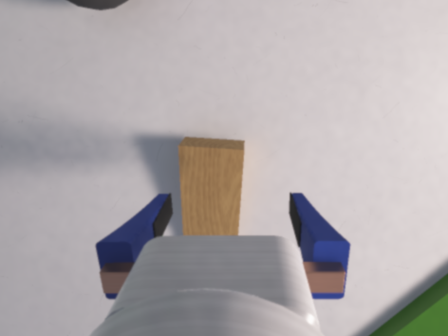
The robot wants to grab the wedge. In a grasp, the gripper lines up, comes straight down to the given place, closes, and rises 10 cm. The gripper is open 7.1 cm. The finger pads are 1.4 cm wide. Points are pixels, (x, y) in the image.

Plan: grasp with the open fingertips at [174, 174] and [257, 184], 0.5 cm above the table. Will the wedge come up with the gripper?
Yes
